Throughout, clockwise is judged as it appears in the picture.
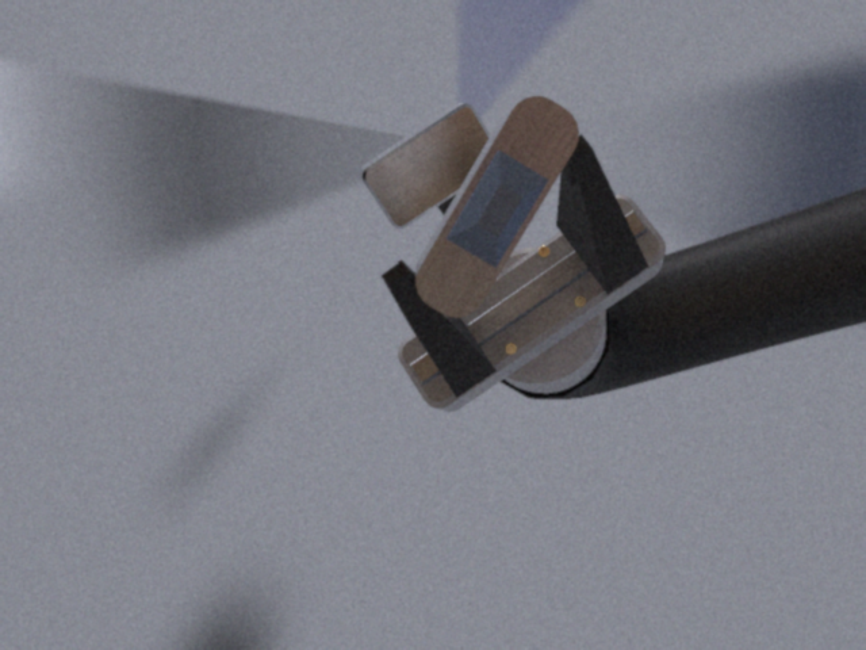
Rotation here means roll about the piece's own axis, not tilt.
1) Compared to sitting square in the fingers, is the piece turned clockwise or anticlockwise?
Anticlockwise
